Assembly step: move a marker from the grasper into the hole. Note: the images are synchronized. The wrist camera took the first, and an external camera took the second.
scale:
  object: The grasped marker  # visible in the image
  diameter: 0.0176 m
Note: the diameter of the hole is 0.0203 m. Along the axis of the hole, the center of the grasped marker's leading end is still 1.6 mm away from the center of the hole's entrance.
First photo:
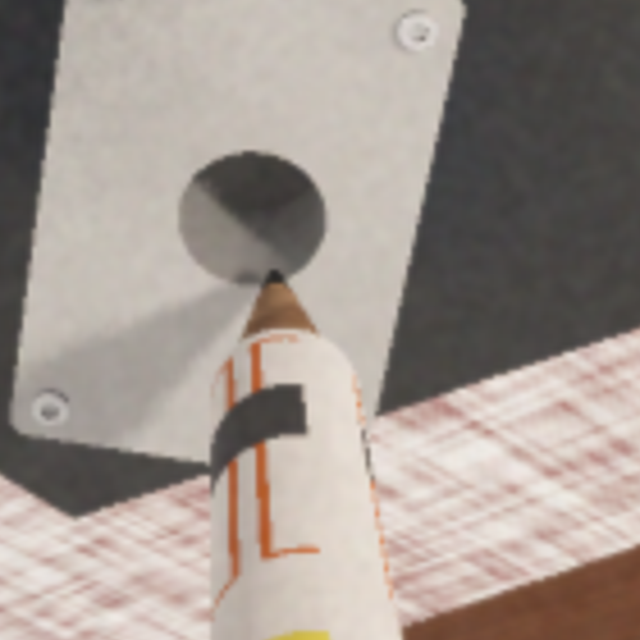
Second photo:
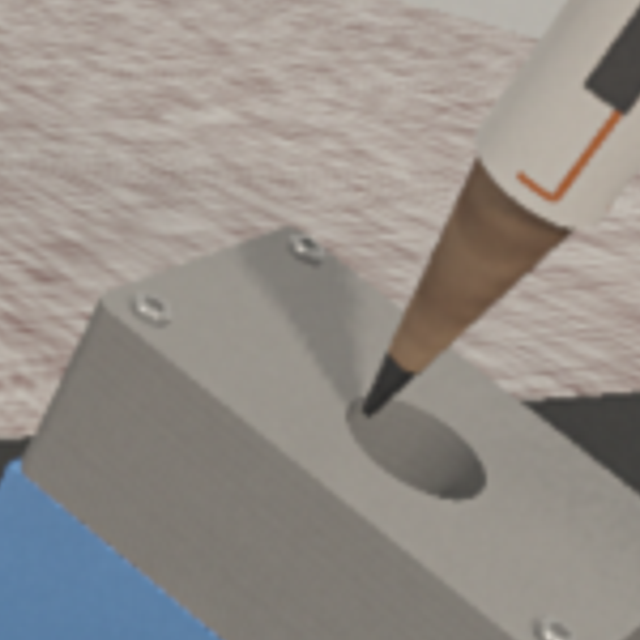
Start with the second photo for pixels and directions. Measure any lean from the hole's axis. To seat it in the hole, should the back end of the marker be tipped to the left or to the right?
left
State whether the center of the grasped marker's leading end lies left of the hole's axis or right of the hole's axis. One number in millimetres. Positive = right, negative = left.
-7.7
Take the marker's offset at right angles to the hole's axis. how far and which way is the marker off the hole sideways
7.7 mm left
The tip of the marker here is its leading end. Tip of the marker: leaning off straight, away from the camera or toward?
Away
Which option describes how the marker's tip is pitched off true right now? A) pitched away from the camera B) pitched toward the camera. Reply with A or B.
A
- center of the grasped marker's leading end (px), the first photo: (274, 274)
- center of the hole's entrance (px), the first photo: (252, 219)
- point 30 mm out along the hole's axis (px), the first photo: (244, 327)
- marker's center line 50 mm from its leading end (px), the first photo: (288, 443)
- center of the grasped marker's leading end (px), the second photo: (366, 412)
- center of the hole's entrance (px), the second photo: (416, 447)
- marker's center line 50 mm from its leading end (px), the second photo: (597, 94)
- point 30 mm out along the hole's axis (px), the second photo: (535, 252)
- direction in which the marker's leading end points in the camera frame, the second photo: [-0.49, 0.58, 0.66]
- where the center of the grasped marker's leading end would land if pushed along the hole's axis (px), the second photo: (360, 422)
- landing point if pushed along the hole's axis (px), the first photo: (274, 269)
